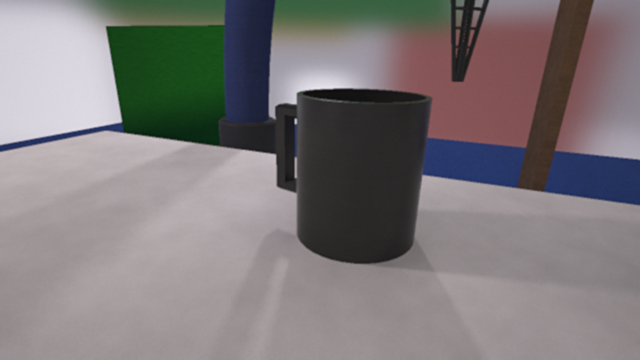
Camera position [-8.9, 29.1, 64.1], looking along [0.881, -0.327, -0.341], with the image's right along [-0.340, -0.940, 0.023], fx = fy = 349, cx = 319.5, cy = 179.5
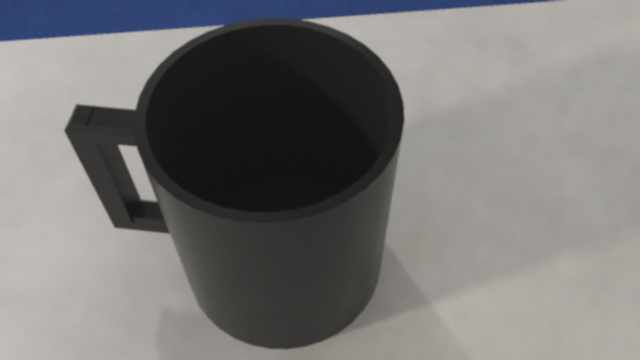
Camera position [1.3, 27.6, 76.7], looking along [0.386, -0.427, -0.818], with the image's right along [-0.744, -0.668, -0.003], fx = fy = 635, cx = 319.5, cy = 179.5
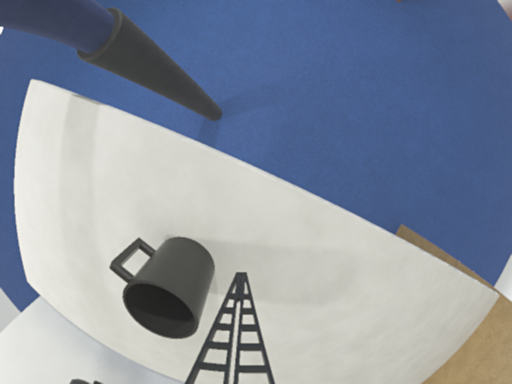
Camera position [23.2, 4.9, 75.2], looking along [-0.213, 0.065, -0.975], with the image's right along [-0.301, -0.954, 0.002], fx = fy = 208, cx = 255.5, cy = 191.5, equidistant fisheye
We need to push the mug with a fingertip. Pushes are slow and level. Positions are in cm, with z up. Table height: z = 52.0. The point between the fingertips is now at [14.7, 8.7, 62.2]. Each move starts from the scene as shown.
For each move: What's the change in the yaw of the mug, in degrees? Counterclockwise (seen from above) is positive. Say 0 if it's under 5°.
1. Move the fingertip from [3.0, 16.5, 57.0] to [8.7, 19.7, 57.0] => -14
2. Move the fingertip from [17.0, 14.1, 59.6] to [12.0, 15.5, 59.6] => -19
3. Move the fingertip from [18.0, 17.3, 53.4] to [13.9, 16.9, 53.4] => -8
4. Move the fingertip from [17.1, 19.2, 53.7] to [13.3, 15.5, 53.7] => -30
